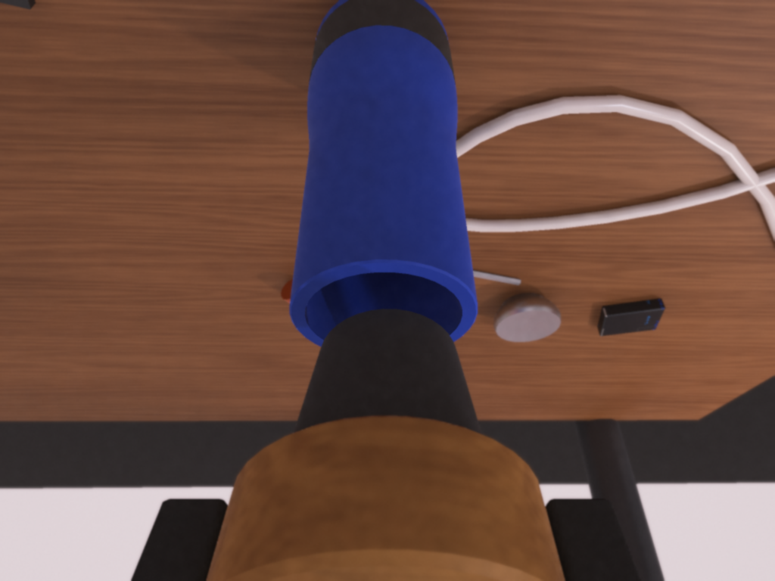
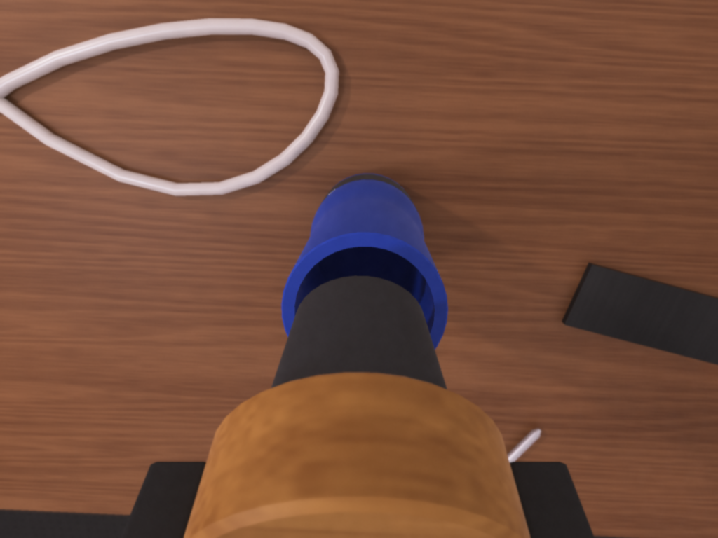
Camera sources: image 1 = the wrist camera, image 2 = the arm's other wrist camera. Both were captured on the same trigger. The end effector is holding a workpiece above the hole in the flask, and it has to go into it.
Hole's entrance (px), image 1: (383, 318)
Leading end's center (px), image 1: (388, 362)
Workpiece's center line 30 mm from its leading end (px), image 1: (387, 508)
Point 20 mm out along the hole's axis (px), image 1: (384, 412)
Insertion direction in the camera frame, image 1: [-0.02, -0.83, 0.56]
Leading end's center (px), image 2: (359, 326)
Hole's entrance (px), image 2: (364, 313)
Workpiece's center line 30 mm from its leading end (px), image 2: (358, 462)
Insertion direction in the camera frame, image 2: [0.02, -0.32, 0.95]
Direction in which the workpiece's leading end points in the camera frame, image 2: [0.00, -0.61, 0.80]
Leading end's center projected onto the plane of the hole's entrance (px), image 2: (360, 309)
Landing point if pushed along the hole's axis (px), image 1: (388, 321)
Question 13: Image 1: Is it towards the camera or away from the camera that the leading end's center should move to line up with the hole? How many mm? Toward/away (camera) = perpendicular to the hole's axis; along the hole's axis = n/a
Towards, 1.2 mm
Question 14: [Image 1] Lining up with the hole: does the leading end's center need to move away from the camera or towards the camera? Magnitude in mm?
Towards, 1.2 mm
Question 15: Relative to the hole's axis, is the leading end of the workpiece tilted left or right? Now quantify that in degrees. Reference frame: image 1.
Right, 1°
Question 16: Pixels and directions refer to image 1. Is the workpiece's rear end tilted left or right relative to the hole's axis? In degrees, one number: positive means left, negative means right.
+1
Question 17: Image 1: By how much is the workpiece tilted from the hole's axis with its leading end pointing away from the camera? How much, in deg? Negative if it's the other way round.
+19
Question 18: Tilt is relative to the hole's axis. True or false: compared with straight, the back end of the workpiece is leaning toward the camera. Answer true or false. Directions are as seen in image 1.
true
